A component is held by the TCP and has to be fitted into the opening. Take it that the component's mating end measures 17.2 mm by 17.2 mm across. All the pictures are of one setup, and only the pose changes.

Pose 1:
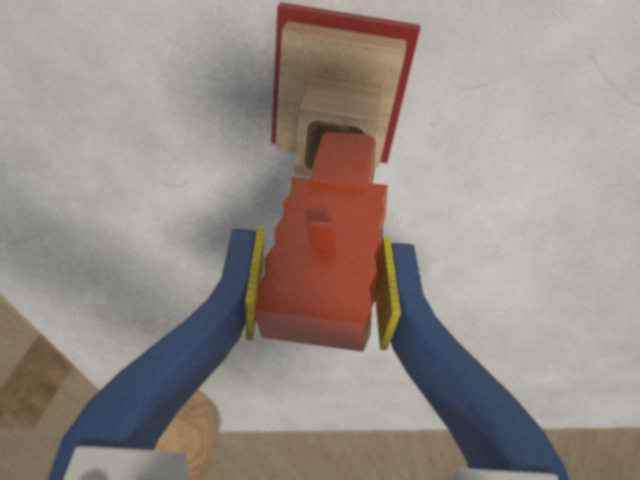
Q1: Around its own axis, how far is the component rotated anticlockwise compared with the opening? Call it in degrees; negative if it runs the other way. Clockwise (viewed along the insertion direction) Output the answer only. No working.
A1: 8
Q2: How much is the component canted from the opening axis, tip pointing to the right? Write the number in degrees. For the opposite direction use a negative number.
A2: 1
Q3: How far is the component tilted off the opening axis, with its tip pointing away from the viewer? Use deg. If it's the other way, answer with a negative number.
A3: -9
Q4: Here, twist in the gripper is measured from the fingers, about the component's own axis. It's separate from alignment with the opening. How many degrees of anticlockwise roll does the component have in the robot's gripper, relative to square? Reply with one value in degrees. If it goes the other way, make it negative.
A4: 10

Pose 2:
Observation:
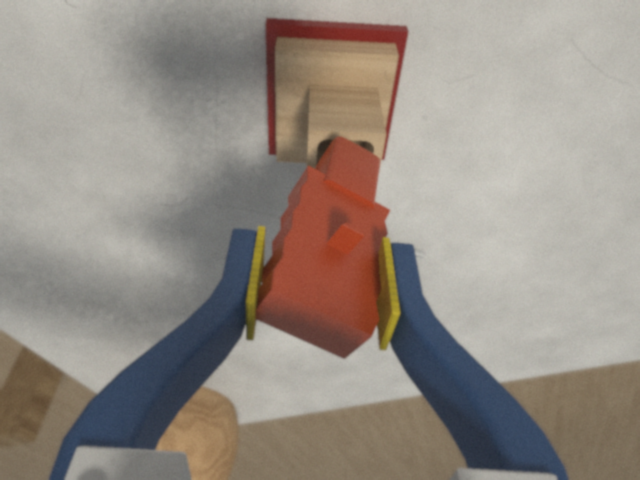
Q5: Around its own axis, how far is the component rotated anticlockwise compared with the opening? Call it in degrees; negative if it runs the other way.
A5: -24
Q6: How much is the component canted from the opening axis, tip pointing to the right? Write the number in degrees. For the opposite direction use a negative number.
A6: 10
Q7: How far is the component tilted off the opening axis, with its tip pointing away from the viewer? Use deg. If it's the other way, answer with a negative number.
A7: 2
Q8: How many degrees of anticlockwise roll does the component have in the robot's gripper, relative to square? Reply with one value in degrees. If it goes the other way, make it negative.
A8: -21

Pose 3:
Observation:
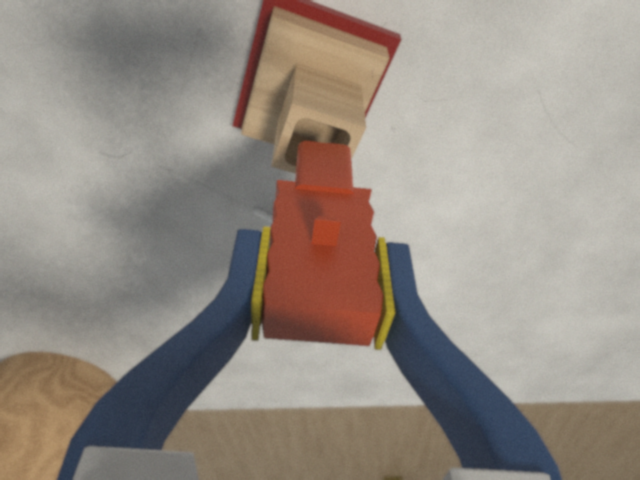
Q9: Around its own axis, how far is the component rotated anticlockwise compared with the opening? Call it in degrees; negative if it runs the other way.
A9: 13
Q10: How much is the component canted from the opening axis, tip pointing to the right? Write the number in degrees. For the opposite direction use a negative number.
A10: 0
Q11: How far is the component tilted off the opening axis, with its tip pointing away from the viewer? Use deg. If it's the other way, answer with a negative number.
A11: 0
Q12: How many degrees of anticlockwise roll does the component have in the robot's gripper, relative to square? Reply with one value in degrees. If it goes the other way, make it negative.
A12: 0

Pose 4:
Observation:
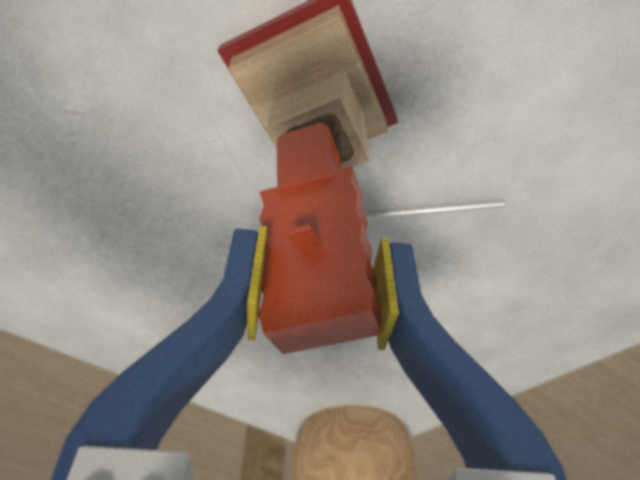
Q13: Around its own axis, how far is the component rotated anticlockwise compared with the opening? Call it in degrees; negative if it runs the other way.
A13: -7
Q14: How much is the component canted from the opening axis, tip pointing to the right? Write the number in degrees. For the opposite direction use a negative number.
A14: -5
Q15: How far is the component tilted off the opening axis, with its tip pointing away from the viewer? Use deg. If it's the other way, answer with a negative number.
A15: -9
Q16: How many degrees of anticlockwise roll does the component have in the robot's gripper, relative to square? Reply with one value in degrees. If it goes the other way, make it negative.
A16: 23

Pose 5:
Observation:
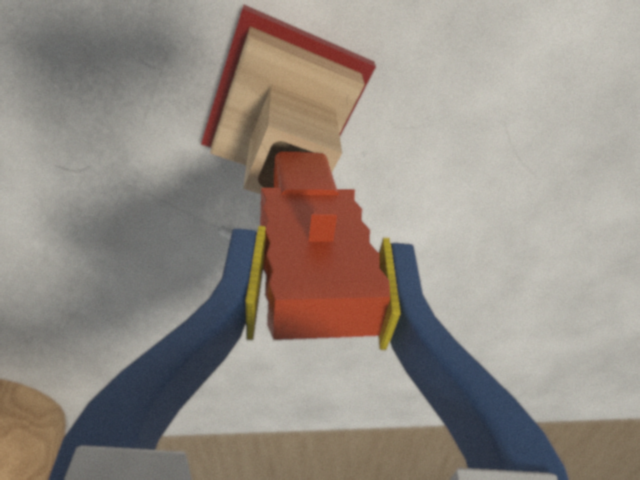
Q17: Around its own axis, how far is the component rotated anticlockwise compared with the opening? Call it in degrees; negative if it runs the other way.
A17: 17
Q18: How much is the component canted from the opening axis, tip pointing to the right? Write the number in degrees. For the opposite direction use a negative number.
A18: -6
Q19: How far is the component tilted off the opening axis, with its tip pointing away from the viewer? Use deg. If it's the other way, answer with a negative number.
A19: 4
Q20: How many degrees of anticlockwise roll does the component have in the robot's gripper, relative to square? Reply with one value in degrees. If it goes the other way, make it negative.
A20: 0

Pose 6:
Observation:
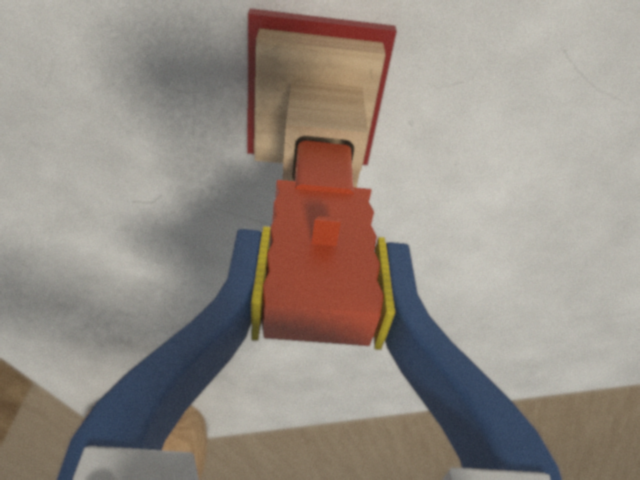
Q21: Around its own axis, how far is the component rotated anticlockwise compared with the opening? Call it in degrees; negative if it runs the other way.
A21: 0
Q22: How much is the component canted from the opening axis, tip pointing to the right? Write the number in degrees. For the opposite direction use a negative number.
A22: 0
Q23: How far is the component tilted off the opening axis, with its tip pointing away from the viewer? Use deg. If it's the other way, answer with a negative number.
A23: 0
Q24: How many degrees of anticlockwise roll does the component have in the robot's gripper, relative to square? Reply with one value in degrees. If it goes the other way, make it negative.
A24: 0

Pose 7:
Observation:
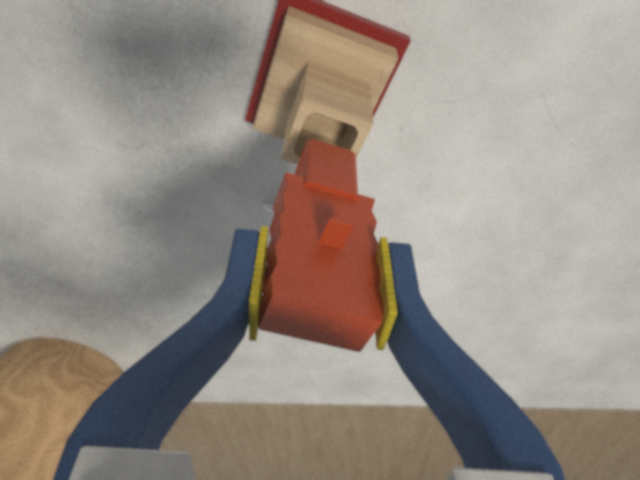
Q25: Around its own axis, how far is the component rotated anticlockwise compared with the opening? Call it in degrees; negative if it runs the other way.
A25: 1
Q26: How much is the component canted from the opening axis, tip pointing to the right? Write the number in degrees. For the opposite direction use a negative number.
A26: -1
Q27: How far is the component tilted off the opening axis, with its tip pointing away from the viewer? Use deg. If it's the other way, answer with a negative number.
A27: 0
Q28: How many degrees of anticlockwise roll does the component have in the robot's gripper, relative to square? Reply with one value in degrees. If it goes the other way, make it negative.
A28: -13
